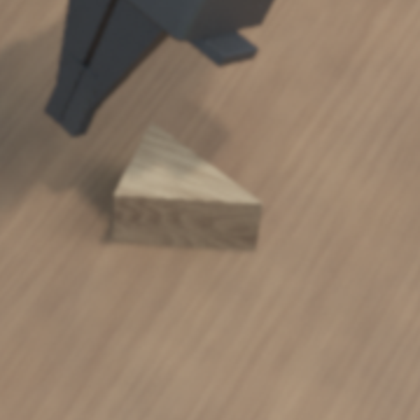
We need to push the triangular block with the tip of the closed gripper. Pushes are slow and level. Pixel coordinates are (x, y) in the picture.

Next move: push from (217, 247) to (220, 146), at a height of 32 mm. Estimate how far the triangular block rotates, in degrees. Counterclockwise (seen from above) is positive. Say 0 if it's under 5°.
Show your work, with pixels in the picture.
In the picture, it goes mostly up.
The center of mass is at (174, 197). Projected to the push's height, it's at (175, 180).
The push's line passes right of the center of mass.
Pushing up, right of the center of mass, turns it counterclockwise.
Answer: 68
